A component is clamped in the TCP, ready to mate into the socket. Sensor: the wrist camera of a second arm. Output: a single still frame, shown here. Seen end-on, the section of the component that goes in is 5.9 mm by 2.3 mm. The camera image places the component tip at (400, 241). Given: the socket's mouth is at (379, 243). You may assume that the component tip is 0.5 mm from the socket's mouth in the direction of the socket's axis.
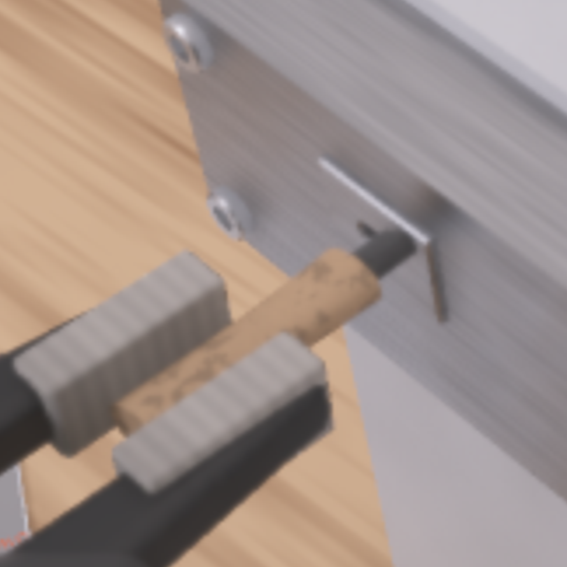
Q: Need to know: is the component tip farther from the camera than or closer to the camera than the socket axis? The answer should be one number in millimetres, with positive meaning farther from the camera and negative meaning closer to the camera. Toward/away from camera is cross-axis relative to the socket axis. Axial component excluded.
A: -6.3
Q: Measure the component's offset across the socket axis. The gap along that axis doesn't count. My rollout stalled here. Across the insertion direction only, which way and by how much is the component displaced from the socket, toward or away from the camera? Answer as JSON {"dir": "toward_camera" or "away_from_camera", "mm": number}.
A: {"dir": "toward_camera", "mm": 6.3}
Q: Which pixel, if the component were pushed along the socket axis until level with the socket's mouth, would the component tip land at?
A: (404, 238)
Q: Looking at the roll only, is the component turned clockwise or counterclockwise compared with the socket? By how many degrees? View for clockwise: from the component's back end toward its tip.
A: Hard to tell from this view: probably between 17.0° counterclockwise and 45.0° counterclockwise. I'd look again from closer, or from another side.
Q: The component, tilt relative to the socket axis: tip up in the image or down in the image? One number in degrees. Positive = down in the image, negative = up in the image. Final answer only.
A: 0.1
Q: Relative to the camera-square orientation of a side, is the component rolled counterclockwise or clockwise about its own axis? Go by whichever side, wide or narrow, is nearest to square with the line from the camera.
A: Clockwise
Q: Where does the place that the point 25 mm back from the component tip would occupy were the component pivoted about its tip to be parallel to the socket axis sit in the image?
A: (200, 387)
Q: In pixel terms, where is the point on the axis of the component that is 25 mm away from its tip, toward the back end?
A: (199, 387)
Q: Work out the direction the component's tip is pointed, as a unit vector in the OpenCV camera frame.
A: [0.69, -0.55, 0.48]
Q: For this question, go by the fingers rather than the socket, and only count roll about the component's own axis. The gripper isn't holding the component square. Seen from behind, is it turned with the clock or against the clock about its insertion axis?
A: It's turned against the clock.
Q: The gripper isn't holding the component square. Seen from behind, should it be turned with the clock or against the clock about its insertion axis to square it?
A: It should be turned with the clock.
